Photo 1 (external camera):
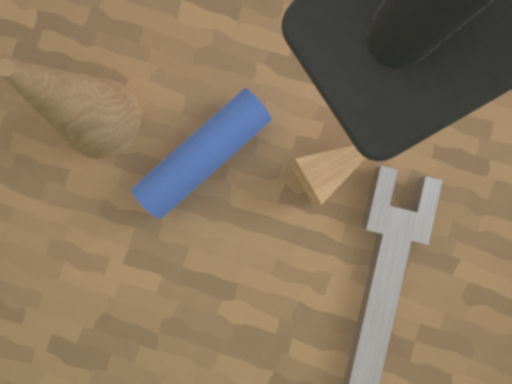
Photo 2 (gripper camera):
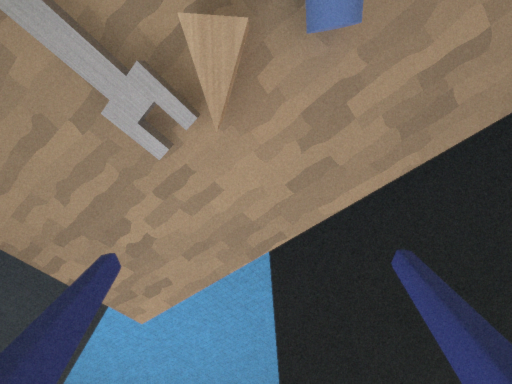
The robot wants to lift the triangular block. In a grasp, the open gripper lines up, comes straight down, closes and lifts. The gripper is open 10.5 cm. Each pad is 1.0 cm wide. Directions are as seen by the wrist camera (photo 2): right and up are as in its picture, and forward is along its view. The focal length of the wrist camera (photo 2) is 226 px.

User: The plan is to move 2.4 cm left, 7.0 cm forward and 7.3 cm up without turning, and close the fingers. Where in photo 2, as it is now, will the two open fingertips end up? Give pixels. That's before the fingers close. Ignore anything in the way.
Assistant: (146, 123) and (297, 121)

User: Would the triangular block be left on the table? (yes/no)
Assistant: no
